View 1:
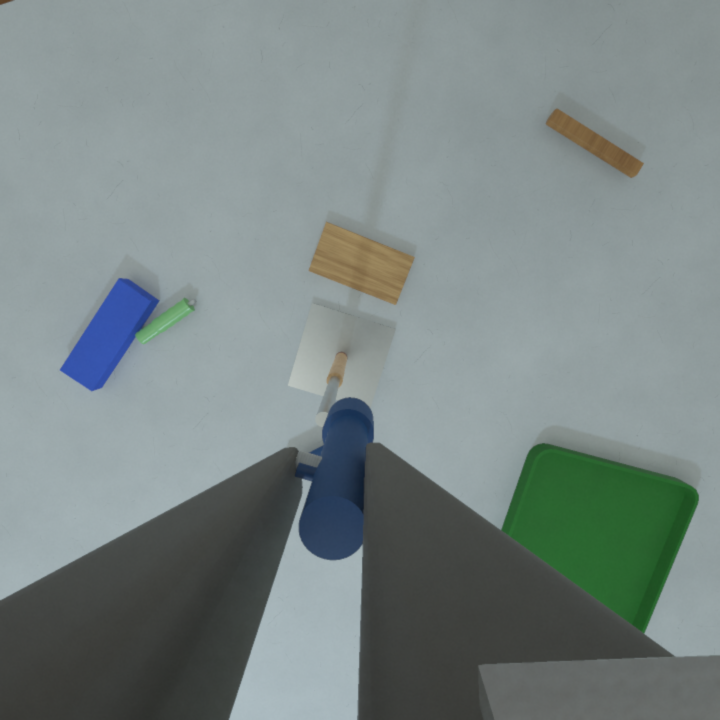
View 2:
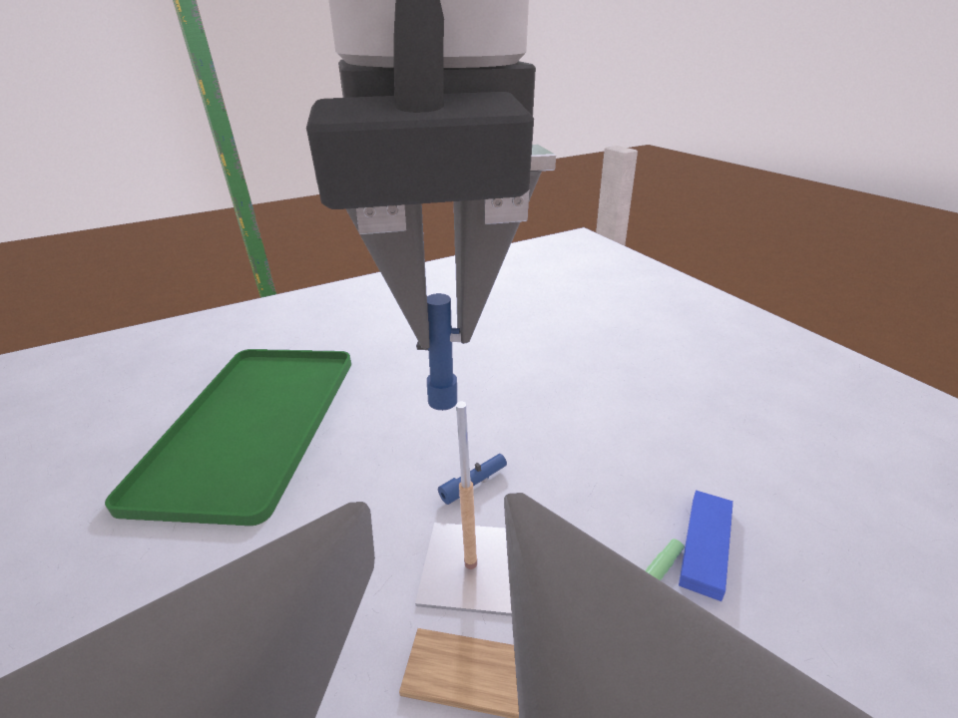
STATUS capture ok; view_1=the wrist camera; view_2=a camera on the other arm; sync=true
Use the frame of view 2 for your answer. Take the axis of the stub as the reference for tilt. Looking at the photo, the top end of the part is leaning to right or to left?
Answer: right
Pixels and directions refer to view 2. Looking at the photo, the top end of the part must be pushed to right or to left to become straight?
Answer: left
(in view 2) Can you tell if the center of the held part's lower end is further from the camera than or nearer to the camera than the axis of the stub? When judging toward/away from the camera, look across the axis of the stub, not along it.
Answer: Nearer
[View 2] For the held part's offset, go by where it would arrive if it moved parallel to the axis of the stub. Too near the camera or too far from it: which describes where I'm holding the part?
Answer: Too near the camera.
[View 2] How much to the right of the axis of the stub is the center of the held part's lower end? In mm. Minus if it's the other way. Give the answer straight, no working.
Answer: -9.1
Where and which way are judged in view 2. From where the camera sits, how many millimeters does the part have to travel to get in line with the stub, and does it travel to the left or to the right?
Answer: 9.1 mm, to the right
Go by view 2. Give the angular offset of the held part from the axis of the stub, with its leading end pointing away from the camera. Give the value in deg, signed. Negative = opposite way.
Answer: 1
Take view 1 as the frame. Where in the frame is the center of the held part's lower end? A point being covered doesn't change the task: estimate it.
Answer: (350, 419)
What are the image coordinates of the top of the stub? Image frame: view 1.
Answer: (323, 419)
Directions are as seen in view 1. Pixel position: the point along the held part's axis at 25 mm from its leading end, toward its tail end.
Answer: (345, 450)
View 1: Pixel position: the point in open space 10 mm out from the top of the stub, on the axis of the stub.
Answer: (320, 429)
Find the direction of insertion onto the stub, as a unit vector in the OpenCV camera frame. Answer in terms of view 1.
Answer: [-0.01, -0.12, 0.99]
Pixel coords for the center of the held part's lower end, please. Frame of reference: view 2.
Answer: (442, 401)
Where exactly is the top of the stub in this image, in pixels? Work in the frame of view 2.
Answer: (461, 404)
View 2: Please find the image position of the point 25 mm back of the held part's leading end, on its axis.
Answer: (440, 360)
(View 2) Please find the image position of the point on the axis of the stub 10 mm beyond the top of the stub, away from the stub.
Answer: (460, 389)
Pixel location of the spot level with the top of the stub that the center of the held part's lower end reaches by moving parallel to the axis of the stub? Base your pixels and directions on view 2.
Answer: (443, 408)
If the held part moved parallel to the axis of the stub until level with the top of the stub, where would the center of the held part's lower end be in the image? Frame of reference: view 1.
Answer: (350, 414)
